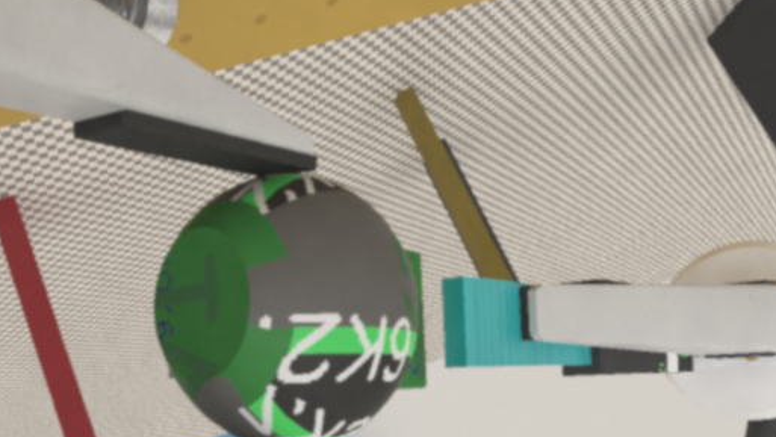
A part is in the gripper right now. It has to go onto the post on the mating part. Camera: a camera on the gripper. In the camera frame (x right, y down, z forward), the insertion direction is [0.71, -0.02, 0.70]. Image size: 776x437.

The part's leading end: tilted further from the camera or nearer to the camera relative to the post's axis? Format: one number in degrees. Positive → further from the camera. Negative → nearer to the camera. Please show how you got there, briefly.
If it were straight, the part would be seen about 35° from end-on
It's seen about 34° from end-on
Its tail end leans 35 - 34 = 1° nearer to the camera, so its leading end points further from the camera
So: 1
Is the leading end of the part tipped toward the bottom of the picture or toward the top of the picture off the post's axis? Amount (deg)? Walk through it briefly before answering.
Leading end at [396, 322]
50 mm back along its center line: [219, 306]
If it were straight, that would be at [215, 315]
The difference has a component of 9.0 px toward the top of the picture
At about 6.31 px/mm, that's 9.0 / 6.31 = 1.4 mm
Its tail end leans asin(1.4 / 50) = 2° that way, so its leading end points toward the bottom of the picture
So: down, 2°
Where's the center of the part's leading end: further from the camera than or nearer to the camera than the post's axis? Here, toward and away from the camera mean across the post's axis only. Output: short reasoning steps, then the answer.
Leading end at [396, 322], post at [454, 322]
Gap along the axis ≈ 14.7 mm
Pushed straight on, it lands at [436, 324]
Its miss has a component of 17.4 px further from the camera
Scale that way ≈ 4.18 px/mm
Offset = 17.4 / 4.18 = 4.2 mm
So: further
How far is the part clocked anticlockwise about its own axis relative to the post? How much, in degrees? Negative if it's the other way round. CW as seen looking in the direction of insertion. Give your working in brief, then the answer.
Across its leading end, its midline runs from [393, 256] to [399, 389]
Matched to the post, that would run from [394, 256] to [398, 389]
So it's rolled about 1° anticlockwise
So: 1
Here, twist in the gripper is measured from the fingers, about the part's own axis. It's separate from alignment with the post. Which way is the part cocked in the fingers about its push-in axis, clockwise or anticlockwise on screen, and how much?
anticlockwise, 7°
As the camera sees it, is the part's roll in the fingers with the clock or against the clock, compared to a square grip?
against the clock
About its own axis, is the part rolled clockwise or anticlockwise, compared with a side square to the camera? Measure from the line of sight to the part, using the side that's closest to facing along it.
anticlockwise
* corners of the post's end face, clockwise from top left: [441, 278], [463, 275], [467, 367], [445, 368]
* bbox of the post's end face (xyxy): [441, 275, 467, 368]
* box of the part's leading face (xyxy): [366, 251, 428, 391]
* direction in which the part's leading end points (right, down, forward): [0.70, 0.01, 0.71]
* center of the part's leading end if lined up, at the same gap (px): [414, 320]
